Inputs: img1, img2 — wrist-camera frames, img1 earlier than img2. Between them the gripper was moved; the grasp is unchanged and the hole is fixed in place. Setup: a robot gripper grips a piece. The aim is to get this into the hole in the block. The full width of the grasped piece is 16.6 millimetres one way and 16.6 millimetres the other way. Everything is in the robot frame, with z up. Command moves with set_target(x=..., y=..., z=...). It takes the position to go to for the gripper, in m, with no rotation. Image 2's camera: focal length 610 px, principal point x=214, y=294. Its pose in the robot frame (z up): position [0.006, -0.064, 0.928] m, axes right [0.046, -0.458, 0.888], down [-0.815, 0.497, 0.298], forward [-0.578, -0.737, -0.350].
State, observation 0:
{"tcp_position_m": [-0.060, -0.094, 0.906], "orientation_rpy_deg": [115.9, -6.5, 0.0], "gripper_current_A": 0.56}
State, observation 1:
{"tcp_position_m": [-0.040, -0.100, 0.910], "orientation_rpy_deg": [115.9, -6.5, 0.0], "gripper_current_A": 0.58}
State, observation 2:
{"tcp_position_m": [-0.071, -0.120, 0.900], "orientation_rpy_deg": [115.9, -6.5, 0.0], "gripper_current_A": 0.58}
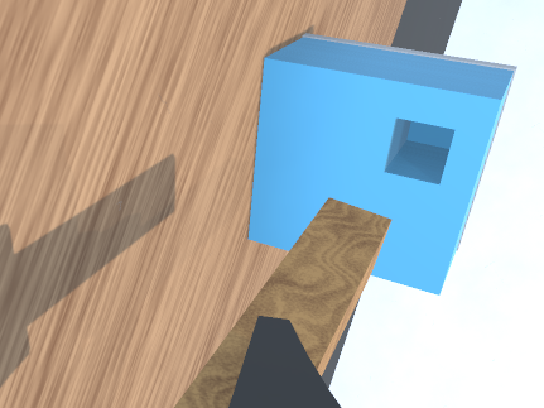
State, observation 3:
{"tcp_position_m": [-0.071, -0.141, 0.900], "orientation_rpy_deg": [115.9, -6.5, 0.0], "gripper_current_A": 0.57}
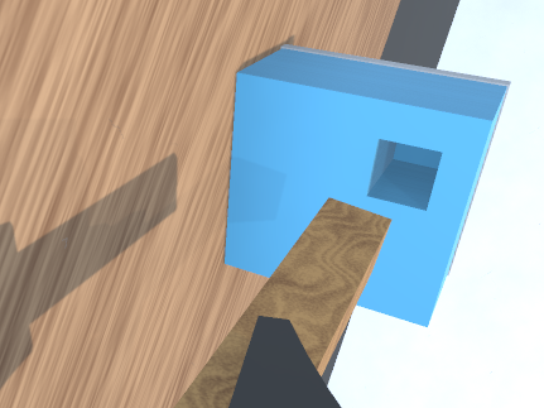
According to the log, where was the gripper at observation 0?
[-0.060, -0.094, 0.906]
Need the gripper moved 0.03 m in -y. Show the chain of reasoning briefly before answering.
Now at [-0.071, -0.141, 0.900]
Move by [0.000, -0.030, 0.000]
x: -0.071 + 0.000 = -0.071
y: -0.141 - 0.030 = -0.171
z: 0.900 + 0.000 = 0.900
Answer: set_target(x=-0.071, y=-0.171, z=0.900)
